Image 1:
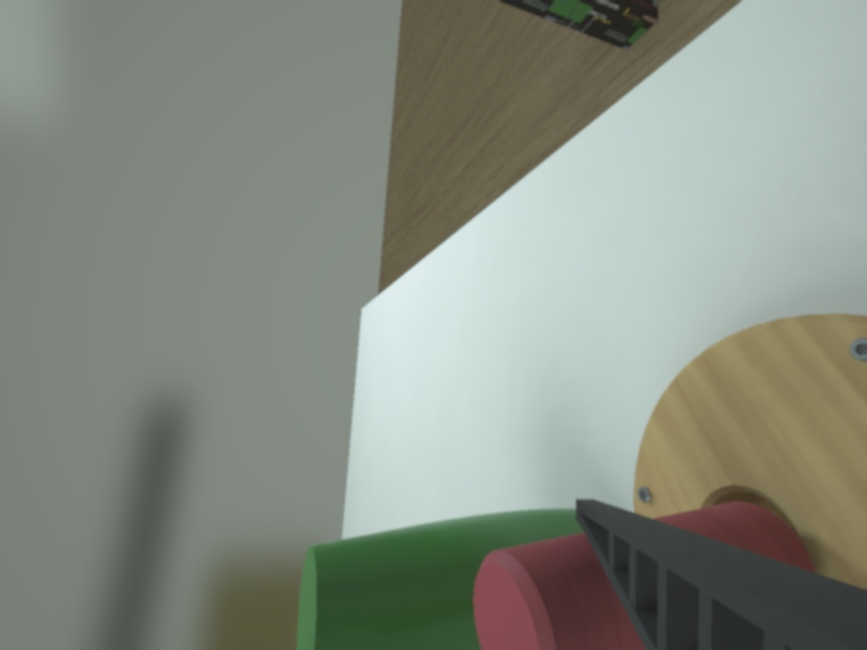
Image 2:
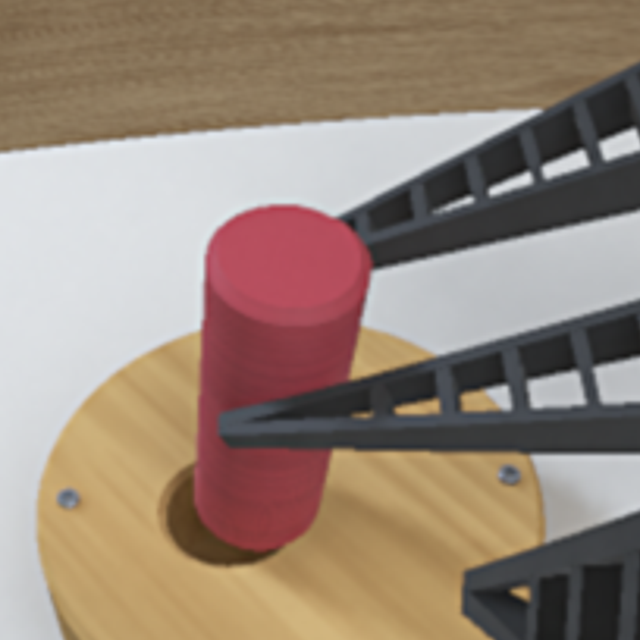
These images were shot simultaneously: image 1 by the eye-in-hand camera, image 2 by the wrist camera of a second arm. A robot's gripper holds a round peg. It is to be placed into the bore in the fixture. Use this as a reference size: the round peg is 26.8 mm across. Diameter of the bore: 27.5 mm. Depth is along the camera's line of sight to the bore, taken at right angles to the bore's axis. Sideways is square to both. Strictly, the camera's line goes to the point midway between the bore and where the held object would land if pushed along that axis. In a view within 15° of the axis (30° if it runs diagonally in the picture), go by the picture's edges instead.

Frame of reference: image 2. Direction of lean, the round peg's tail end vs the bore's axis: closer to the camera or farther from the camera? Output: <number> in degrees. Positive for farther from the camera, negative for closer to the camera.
-6

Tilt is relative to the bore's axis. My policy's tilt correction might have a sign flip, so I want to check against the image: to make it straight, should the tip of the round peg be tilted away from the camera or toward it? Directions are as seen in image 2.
The tip should be tilted toward the camera.

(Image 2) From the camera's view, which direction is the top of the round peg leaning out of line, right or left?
Right

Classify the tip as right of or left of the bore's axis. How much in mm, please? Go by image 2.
right, 6.1 mm

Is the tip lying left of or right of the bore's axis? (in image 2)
right
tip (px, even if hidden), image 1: (759,557)
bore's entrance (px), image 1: (746,546)
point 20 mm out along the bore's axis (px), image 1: (689,549)
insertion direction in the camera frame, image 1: [0.94, 0.11, 0.33]
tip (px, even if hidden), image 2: (257,499)
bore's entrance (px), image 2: (228,509)
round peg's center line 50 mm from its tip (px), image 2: (277,351)
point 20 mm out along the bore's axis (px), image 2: (226,451)
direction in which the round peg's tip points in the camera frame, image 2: [0.01, 0.61, 0.79]
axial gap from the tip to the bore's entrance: 3.8 mm
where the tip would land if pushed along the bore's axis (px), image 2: (257,509)
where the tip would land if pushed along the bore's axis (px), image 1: (770,556)
